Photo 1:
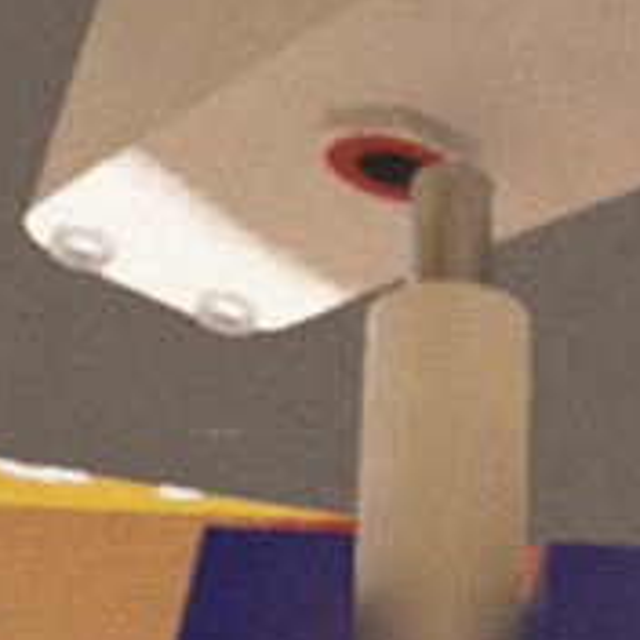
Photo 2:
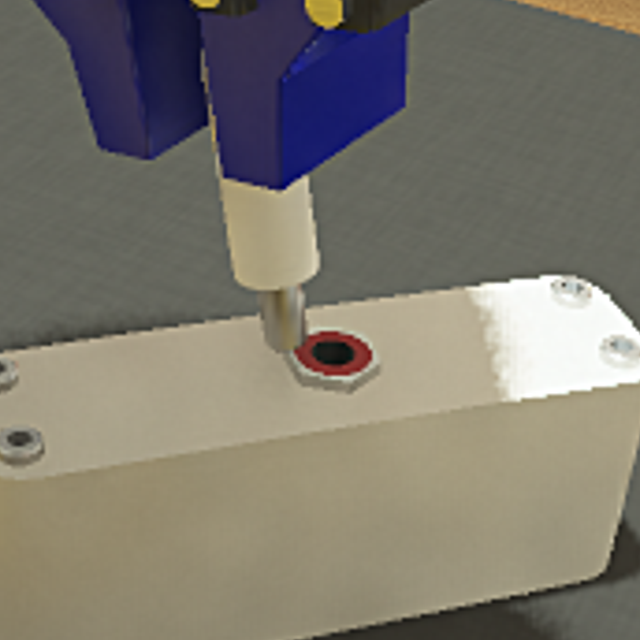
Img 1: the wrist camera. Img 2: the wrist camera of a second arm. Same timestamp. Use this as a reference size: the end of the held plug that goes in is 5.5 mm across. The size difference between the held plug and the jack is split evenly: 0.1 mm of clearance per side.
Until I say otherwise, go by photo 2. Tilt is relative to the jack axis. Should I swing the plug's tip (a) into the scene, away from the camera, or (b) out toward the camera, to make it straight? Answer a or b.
a
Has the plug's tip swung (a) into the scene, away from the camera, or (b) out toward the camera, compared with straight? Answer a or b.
b
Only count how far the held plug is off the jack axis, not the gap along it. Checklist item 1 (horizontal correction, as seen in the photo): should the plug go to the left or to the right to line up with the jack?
Right
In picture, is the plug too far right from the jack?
No
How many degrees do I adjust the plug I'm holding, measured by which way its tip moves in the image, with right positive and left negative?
-11°
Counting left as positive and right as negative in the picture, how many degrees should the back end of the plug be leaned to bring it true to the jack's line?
-11°
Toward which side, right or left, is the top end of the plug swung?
left
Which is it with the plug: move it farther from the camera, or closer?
Move it farther from the camera, 1 mm.
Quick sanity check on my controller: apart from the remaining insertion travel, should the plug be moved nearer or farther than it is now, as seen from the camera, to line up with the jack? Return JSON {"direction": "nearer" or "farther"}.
{"direction": "farther"}
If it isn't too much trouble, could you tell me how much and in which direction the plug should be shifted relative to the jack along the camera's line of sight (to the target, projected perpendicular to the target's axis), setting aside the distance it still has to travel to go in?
1 mm away from the camera
